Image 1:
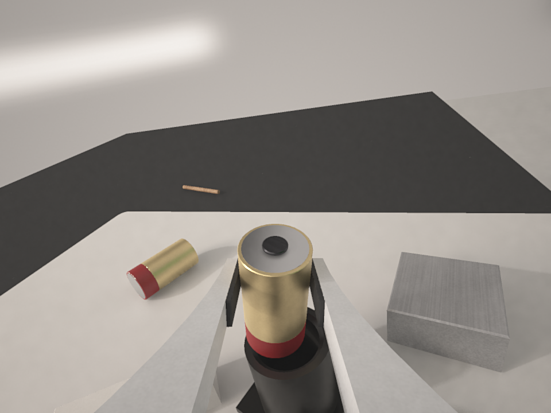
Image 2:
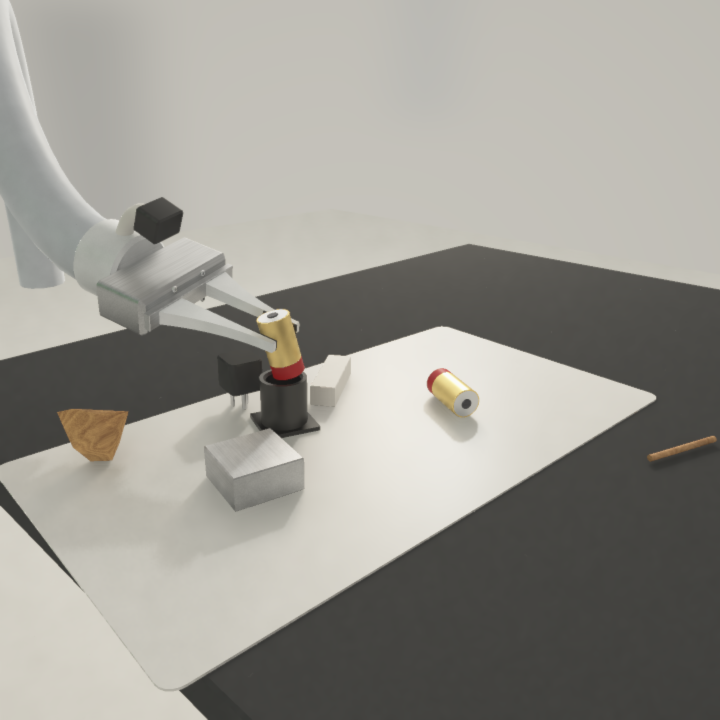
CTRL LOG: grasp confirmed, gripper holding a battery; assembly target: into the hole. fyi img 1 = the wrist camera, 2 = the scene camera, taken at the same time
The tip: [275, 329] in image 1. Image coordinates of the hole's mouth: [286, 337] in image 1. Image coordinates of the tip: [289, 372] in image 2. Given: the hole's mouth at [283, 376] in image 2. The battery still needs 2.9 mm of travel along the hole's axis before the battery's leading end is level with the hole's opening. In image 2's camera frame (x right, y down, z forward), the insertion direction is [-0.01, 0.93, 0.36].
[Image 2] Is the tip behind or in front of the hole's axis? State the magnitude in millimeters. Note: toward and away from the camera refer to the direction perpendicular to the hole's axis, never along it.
2.3 mm behind

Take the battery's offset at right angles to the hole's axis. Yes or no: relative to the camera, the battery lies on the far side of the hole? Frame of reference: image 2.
Yes

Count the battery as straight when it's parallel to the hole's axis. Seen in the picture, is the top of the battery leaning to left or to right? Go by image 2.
left

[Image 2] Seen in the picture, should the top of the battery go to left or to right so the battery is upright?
right

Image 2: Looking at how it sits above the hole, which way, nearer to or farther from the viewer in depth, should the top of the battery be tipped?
Away from the viewer

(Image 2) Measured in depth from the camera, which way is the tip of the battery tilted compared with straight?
Away from the camera

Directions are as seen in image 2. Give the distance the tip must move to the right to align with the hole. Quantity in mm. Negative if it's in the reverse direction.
-4.7

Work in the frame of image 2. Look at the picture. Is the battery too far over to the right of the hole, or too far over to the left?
right
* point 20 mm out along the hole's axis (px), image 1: [278, 304]
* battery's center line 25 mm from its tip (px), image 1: [275, 293]
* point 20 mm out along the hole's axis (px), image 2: [282, 353]
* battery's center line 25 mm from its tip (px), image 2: [281, 344]
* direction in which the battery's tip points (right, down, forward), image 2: [0.20, 0.88, 0.43]
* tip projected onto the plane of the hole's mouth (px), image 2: [289, 375]
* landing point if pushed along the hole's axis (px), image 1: [276, 333]

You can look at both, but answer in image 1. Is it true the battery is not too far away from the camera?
No

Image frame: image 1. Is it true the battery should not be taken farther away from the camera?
Yes

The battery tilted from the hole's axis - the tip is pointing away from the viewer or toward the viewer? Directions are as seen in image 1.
away
